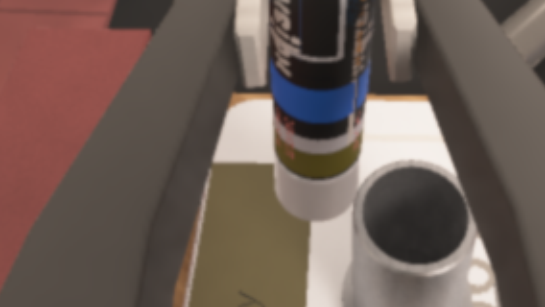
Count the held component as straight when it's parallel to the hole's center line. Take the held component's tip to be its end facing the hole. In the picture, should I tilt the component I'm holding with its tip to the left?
No
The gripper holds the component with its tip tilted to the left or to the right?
The tip is tilted to the left.
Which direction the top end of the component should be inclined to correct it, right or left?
It should be inclined to the left.
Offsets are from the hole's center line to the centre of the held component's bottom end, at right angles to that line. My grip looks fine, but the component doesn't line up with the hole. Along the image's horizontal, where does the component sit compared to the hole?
To the left of it.
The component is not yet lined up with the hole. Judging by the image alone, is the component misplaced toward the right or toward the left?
Toward the left
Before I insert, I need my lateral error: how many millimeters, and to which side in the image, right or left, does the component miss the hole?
15.8 mm, left
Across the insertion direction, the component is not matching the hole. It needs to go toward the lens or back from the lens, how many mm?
Toward the lens, 3.0 mm.
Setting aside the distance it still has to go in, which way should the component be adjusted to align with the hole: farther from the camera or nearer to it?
Nearer
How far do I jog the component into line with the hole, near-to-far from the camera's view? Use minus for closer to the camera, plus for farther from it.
-3.0 mm
